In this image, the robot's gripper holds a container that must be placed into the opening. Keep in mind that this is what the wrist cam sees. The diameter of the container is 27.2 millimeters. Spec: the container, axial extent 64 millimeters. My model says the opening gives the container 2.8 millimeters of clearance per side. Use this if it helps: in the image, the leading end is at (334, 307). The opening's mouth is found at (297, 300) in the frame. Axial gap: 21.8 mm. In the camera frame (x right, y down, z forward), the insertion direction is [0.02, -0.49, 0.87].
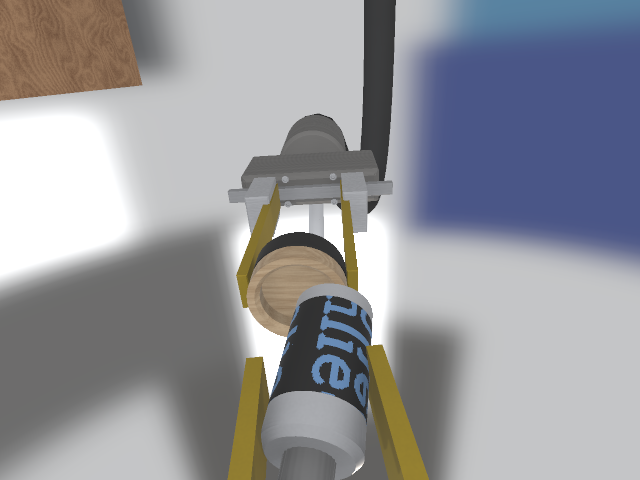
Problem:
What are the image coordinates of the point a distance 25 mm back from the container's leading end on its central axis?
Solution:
(324, 367)

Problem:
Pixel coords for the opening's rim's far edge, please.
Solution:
(296, 330)

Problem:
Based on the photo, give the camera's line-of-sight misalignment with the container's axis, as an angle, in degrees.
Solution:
46.7

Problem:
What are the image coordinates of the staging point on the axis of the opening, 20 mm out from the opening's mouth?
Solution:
(293, 333)

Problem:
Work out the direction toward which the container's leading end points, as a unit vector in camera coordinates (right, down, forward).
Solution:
[0.15, -0.60, 0.79]

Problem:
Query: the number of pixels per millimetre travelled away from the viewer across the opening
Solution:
1.9

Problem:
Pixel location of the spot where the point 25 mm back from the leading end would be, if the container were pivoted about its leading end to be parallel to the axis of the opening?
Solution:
(335, 360)

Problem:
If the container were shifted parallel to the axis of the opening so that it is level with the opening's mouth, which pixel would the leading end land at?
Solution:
(334, 273)

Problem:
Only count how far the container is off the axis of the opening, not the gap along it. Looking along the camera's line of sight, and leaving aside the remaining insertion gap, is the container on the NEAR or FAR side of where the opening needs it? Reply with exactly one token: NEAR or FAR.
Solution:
NEAR

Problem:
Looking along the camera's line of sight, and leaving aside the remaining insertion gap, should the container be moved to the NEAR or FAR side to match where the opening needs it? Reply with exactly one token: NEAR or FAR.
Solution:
FAR

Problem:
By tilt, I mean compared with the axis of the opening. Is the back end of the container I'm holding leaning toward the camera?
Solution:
No.

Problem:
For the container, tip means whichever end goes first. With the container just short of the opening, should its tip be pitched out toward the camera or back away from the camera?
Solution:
Back away from the camera

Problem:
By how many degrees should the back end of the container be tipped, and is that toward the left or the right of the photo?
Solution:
7.3°, toward the right.

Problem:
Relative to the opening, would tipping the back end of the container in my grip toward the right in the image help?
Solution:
Yes
